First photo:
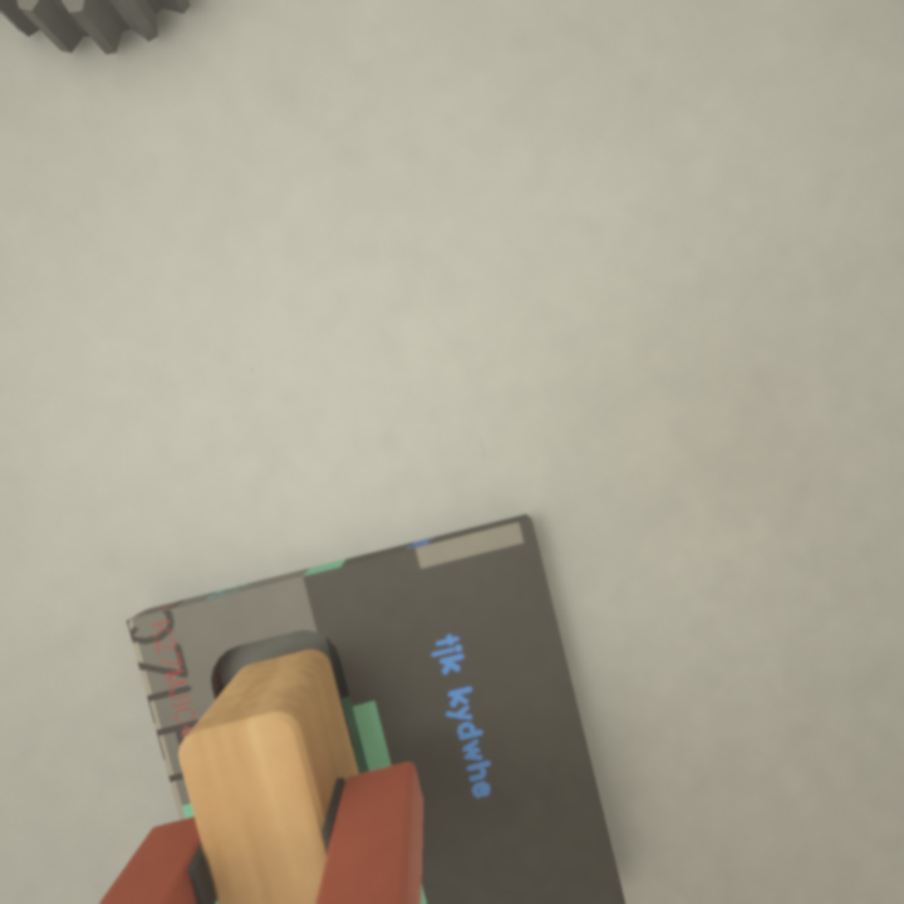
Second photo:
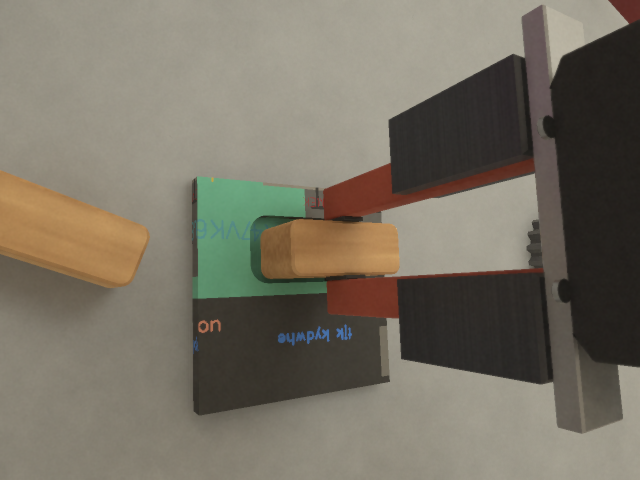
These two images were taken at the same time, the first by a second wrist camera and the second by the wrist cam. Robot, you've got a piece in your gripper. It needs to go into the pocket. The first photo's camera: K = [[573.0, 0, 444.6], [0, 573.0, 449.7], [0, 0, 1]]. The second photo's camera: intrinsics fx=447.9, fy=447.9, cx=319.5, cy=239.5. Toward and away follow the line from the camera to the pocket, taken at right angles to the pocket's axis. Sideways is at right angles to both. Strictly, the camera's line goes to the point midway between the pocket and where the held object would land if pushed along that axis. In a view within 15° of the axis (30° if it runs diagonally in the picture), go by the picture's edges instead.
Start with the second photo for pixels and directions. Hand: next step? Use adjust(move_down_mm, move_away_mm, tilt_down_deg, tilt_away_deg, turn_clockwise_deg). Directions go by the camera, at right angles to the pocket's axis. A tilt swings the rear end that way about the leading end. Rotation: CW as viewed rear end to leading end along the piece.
adjust(-2.1, 0.4, 0, 0, 0)

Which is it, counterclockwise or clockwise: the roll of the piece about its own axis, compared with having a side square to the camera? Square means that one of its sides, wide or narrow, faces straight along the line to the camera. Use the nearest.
clockwise
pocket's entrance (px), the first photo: [299, 764]
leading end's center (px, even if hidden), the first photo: [308, 765]
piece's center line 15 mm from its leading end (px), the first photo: [291, 810]
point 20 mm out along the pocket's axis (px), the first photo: [274, 826]
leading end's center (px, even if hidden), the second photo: [312, 254]
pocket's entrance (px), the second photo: [311, 249]
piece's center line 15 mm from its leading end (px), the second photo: [330, 251]
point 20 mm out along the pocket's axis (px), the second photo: [335, 245]
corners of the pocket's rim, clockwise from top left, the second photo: [249, 214], [363, 220], [365, 280], [250, 283]
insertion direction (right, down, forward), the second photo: [-0.51, 0.11, 0.86]
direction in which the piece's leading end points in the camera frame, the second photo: [-0.51, 0.11, 0.86]
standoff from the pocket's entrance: 1.1 mm
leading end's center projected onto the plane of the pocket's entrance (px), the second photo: [311, 254]
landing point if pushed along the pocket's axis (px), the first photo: [309, 762]
